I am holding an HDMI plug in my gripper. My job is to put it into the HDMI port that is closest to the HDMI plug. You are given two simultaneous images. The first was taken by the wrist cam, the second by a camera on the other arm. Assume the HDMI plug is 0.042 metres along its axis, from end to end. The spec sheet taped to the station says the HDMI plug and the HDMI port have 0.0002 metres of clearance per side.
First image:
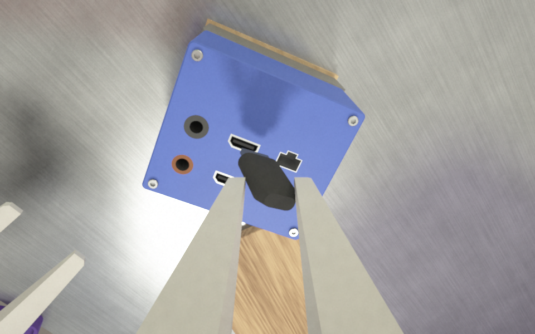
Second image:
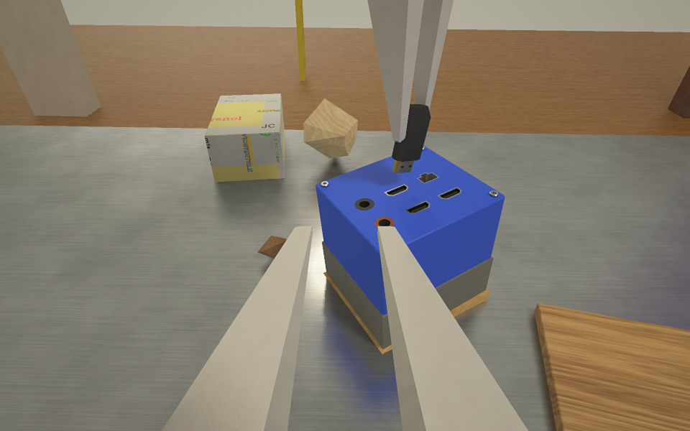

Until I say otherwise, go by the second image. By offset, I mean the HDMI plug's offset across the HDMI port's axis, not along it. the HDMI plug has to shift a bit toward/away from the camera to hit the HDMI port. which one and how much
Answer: toward, 3.9 mm

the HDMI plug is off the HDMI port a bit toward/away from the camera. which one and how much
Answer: away, 3.9 mm

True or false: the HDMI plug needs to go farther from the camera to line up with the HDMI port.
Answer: False

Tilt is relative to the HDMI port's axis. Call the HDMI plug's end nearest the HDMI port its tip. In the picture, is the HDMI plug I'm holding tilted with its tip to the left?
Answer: Yes

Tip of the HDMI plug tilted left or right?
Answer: Left

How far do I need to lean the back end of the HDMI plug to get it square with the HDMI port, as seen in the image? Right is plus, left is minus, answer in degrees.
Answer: -11°

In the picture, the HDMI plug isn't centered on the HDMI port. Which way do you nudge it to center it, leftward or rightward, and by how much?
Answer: Leftward, 3.0 mm

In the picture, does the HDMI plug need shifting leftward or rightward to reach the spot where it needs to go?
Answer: It needs shifting leftward.

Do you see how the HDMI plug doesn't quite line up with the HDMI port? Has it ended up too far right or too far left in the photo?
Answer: It's ended up too far right.

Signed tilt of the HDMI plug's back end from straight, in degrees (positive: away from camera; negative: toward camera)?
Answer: +10°

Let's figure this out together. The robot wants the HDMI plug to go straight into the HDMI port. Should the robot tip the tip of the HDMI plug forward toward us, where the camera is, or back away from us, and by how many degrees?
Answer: Back away from us, 10 degrees.

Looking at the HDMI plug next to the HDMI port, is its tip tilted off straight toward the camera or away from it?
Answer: Its tip is tilted off toward the camera.
